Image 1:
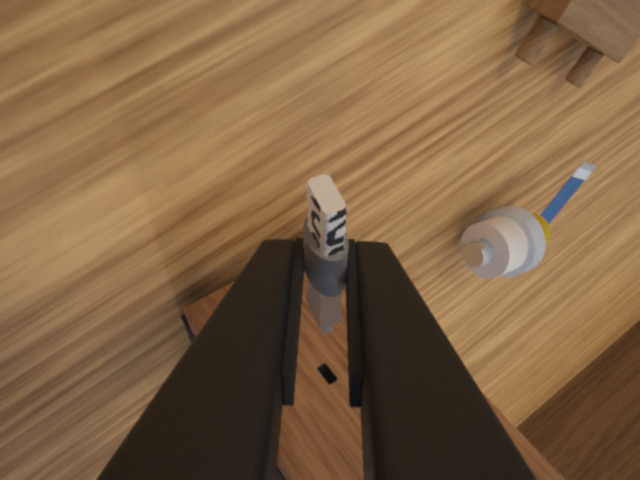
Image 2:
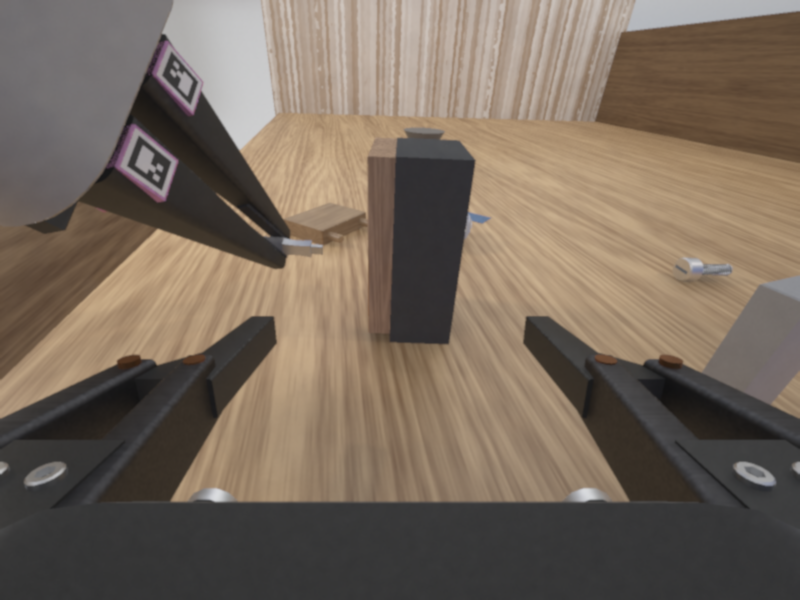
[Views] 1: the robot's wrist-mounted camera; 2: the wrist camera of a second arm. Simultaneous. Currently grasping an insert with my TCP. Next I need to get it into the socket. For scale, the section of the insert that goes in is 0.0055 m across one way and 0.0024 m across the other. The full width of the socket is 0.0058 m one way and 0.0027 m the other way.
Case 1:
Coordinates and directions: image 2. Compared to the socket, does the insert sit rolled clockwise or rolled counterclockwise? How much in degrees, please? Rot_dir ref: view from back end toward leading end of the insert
clockwise, 13 degrees

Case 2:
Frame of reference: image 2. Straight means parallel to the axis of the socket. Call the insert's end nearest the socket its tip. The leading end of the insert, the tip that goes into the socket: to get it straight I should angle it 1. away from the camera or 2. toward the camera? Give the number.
2

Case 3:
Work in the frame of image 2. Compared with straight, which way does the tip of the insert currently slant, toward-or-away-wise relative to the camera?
Away from the camera

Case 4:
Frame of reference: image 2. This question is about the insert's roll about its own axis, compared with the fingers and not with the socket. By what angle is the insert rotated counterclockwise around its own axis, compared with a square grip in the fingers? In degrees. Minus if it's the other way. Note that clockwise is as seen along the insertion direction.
24

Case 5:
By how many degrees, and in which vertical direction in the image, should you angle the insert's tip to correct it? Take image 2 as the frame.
2° up

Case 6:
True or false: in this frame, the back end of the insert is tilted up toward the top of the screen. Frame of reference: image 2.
True

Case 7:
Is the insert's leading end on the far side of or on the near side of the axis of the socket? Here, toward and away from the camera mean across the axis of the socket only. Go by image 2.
near side

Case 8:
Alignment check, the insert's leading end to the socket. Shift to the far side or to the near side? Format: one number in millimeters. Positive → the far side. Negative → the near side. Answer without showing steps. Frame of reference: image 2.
1.1

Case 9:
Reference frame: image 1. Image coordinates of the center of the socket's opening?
(327, 373)

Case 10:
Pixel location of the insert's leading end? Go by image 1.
(323, 323)

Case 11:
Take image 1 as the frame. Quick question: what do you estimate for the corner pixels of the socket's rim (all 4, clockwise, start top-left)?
(317, 368), (324, 363), (337, 379), (329, 384)

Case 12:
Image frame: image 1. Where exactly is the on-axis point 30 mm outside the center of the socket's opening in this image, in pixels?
(328, 314)

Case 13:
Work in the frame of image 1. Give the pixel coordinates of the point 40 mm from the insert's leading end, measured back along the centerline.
(326, 213)

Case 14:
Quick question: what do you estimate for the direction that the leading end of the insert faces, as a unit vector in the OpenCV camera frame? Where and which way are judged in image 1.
[-0.01, 0.58, 0.81]

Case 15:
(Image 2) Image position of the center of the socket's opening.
(371, 250)

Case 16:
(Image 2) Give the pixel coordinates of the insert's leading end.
(322, 250)

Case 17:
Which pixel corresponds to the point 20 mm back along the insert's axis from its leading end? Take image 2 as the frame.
(286, 247)

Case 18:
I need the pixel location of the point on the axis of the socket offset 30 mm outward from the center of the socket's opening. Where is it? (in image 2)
(318, 248)

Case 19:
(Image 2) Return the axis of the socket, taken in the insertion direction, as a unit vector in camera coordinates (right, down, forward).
[1.00, 0.04, 0.02]

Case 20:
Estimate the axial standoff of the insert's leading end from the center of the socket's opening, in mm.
27.2 mm

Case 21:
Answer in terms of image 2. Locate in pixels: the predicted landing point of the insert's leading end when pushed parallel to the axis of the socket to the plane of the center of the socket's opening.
(370, 251)

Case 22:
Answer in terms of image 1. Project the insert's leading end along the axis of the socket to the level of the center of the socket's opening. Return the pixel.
(323, 375)

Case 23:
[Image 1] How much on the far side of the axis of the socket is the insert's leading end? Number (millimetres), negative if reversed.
-0.7

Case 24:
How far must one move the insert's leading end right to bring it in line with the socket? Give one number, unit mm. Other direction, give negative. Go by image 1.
1.1

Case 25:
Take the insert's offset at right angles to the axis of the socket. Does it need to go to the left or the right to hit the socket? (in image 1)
right
